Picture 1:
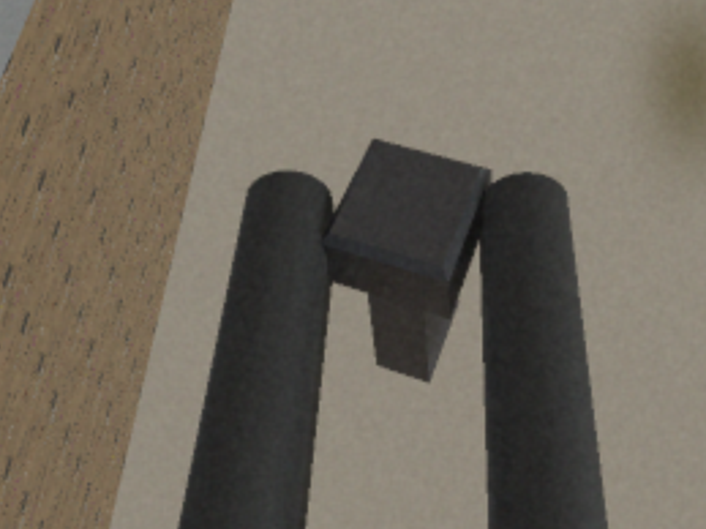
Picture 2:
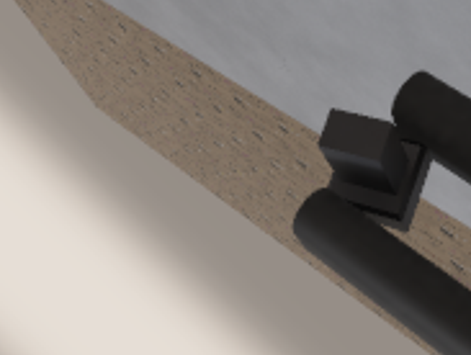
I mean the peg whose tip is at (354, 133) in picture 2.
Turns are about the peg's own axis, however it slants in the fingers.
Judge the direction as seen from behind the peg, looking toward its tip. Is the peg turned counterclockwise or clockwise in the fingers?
Clockwise

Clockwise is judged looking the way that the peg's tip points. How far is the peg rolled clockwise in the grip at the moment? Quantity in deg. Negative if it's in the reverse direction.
20
